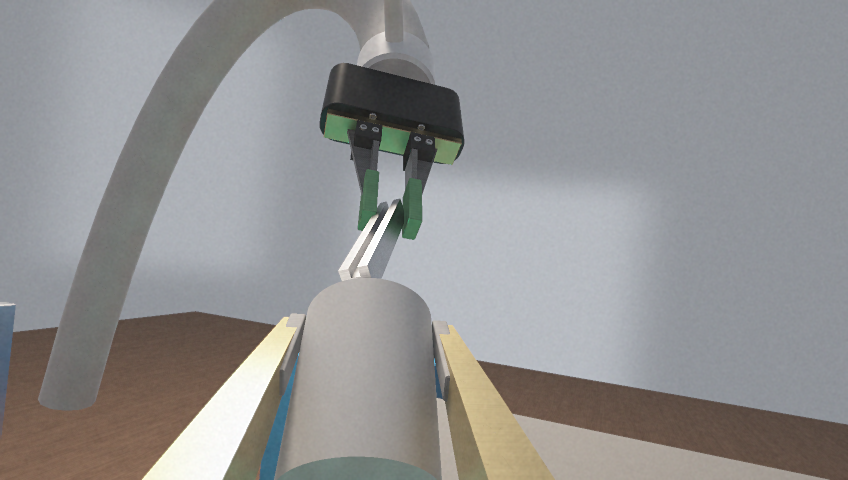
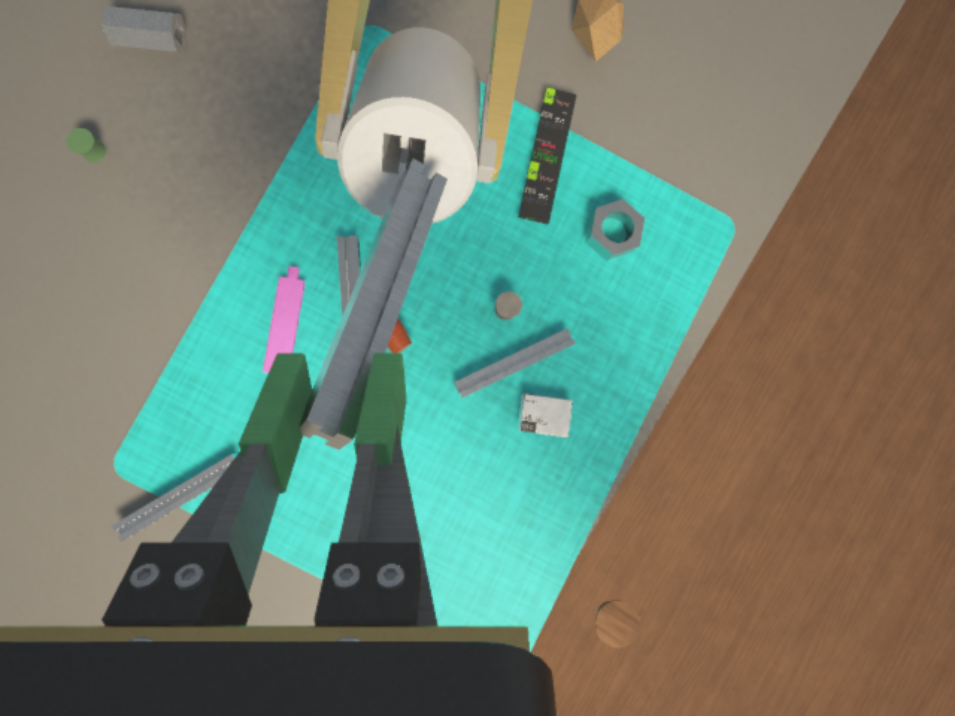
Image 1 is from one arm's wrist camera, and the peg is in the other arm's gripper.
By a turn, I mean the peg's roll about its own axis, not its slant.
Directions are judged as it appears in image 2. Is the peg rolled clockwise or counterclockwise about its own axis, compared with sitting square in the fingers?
Clockwise

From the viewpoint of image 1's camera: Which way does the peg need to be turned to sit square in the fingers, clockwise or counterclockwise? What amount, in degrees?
Clockwise, 29.0 degrees
